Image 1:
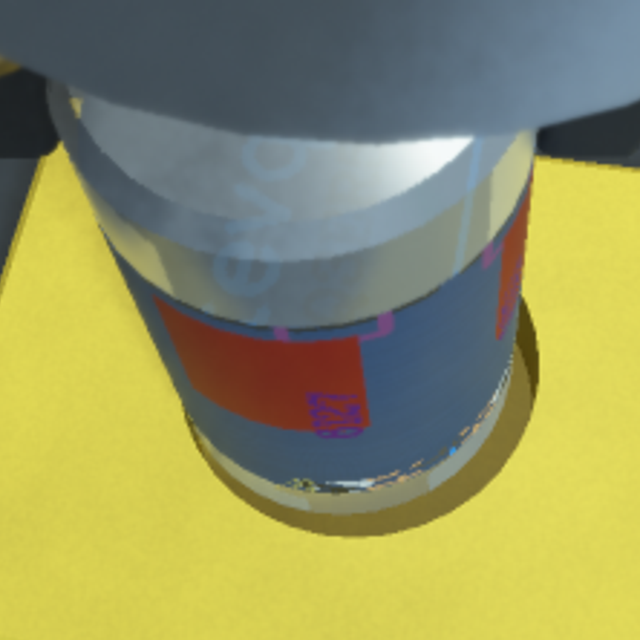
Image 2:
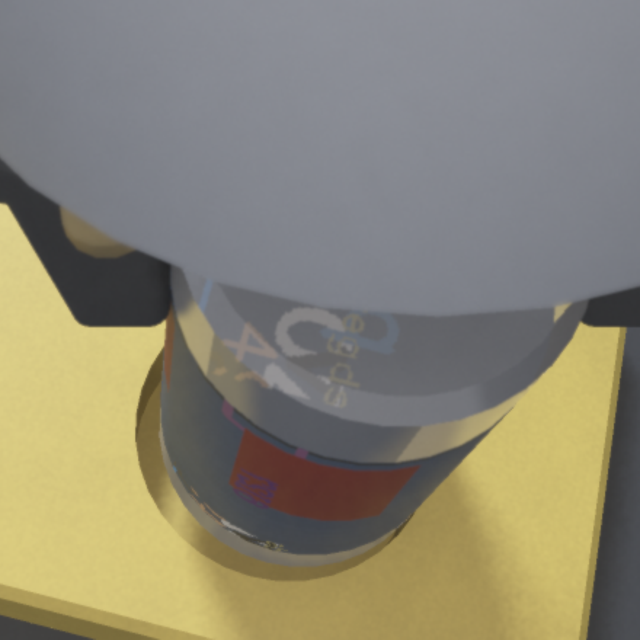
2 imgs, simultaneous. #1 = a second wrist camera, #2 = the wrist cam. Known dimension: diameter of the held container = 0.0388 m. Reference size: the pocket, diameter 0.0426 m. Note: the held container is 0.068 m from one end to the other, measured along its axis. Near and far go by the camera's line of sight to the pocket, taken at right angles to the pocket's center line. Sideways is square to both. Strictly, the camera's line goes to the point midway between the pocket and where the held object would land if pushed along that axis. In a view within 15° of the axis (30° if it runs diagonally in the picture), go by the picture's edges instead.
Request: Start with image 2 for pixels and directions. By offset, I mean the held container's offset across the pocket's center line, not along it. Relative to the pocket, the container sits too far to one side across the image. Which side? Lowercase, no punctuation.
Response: right
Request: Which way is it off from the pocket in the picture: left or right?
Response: Right
